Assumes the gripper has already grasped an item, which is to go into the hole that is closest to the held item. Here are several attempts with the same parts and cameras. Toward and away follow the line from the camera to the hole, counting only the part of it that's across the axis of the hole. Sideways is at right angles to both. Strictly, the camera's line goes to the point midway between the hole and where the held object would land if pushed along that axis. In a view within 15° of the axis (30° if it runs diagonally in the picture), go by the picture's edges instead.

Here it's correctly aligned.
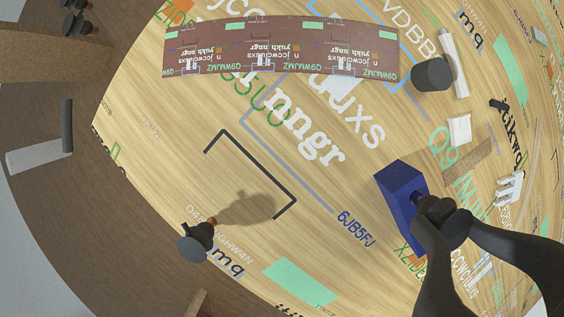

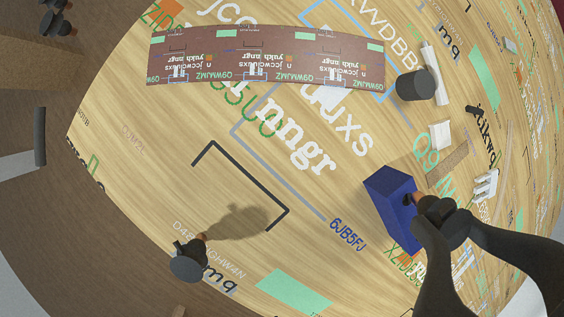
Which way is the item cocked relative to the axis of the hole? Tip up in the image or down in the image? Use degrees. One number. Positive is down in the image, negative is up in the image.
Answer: -7
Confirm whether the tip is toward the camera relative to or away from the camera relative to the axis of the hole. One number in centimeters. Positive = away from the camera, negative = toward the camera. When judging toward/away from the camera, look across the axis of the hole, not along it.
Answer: -0.32
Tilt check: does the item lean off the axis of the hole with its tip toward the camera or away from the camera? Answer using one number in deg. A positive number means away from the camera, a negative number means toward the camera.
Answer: 7
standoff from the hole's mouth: 0.91 cm

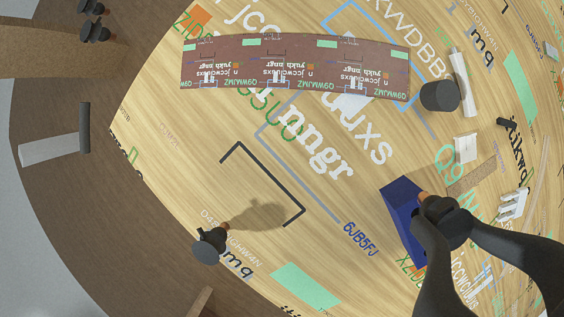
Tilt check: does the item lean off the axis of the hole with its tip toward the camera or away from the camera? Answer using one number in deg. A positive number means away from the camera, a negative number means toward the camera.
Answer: 5
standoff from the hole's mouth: 0.27 cm

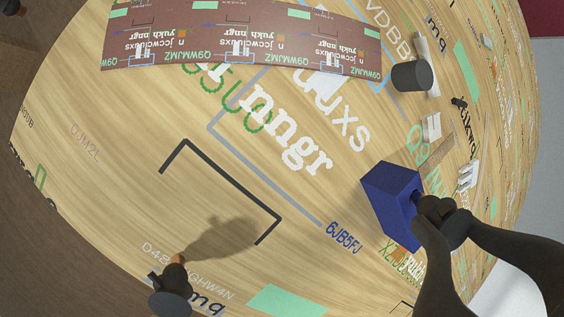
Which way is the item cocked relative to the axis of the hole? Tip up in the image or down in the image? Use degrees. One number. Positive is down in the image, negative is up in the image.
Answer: -10
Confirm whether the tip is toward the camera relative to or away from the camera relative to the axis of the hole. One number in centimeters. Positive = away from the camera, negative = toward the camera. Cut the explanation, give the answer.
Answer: 0.00
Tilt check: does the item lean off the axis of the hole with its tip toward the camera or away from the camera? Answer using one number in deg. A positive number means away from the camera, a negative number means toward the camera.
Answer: 18
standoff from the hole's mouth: 0.16 cm

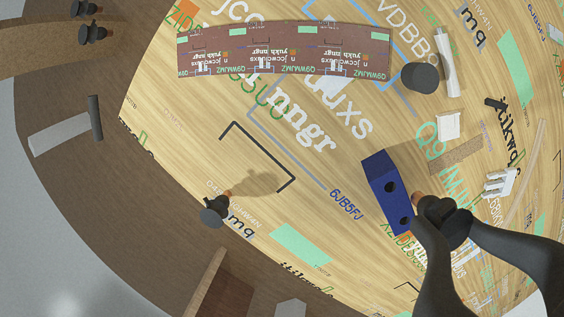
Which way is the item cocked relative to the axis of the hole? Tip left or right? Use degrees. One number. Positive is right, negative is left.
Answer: -11
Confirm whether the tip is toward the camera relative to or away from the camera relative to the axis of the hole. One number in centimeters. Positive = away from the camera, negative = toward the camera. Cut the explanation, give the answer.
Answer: -0.19
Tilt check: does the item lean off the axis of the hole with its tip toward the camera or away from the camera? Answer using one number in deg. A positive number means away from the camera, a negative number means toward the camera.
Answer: 5
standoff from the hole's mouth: 2.51 cm

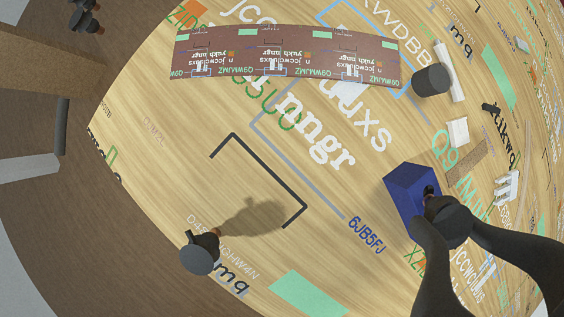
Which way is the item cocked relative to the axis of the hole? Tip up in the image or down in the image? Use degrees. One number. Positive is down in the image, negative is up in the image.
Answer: -8
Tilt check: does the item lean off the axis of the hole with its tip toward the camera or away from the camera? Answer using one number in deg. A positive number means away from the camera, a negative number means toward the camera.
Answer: 19
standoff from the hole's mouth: 0.19 cm

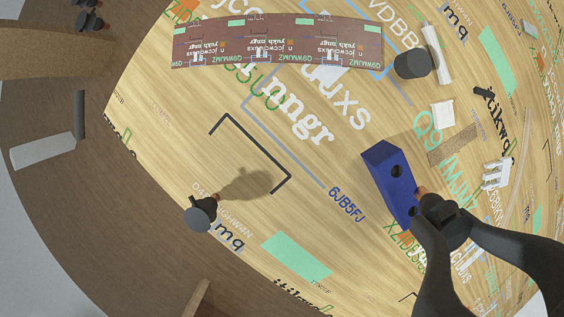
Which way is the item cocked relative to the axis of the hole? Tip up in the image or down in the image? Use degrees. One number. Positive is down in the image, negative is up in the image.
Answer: -6
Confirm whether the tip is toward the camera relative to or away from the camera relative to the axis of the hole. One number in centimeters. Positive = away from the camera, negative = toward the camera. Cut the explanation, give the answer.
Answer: 0.84
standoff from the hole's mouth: 2.20 cm
